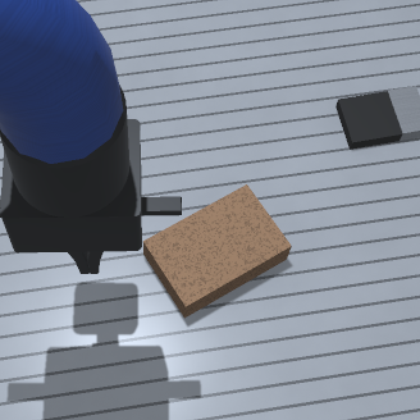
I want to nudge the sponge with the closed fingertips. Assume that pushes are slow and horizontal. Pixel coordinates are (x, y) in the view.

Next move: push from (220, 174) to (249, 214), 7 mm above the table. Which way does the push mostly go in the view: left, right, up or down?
down

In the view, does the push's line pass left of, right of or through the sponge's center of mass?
Right of it

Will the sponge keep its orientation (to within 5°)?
No
